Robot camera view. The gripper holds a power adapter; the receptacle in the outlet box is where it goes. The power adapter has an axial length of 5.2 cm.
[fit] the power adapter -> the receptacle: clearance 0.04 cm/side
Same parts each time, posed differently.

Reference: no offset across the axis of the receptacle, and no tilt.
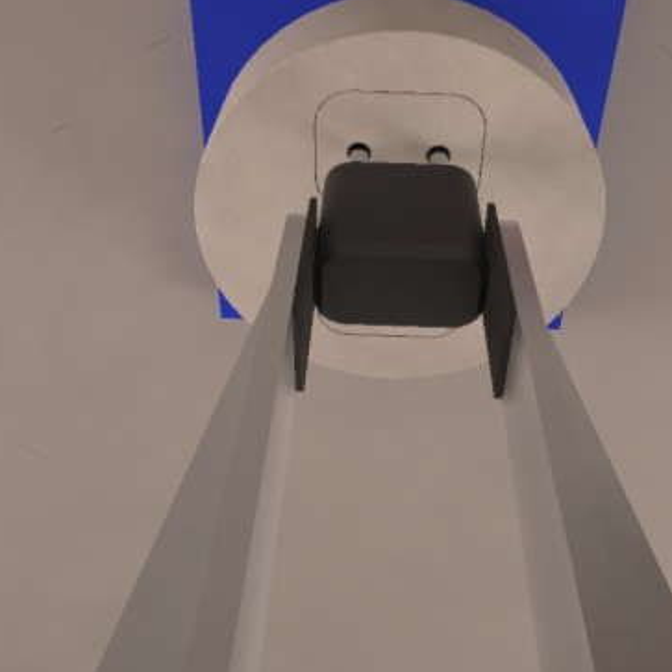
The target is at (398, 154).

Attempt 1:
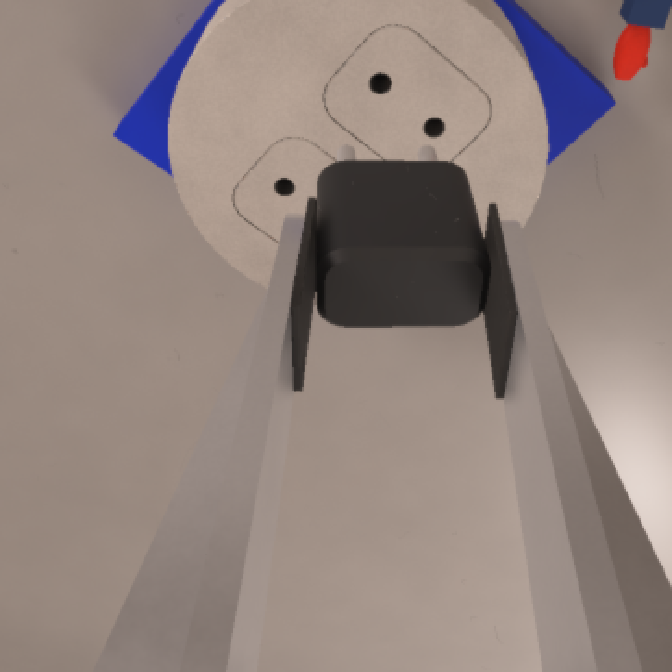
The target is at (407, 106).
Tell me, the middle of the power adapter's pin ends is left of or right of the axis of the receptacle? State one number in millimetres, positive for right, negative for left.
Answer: -6
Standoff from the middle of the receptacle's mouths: 26 mm

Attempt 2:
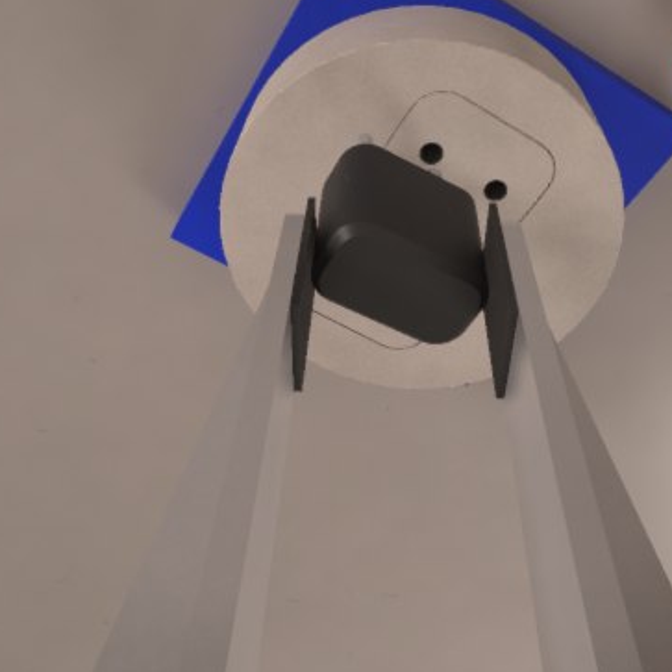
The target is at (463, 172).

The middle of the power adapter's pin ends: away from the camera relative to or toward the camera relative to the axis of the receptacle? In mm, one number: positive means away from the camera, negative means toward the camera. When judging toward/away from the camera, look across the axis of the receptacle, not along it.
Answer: -7

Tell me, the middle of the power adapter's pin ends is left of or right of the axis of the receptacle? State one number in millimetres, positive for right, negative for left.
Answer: -15
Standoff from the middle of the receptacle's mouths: 5 mm

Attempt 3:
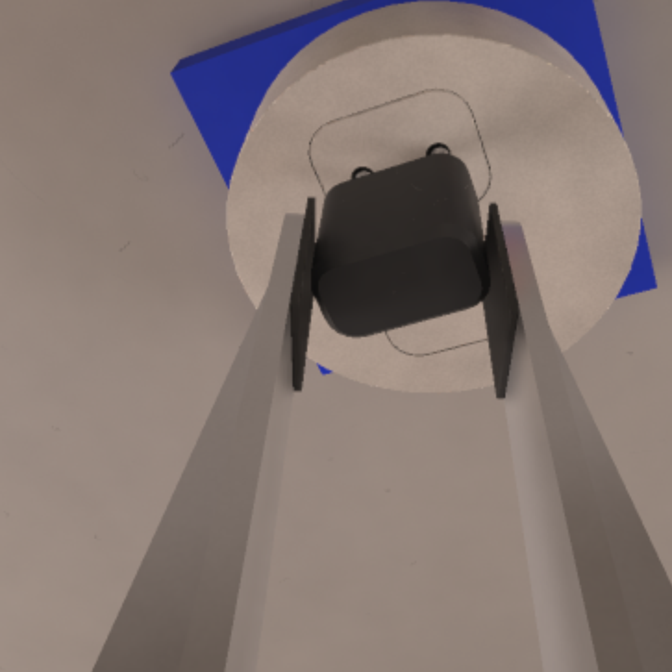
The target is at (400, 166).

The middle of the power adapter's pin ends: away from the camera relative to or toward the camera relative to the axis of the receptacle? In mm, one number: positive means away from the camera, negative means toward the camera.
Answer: 0

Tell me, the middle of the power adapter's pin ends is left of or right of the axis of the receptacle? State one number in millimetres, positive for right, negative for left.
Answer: 0
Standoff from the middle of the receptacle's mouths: 1 mm
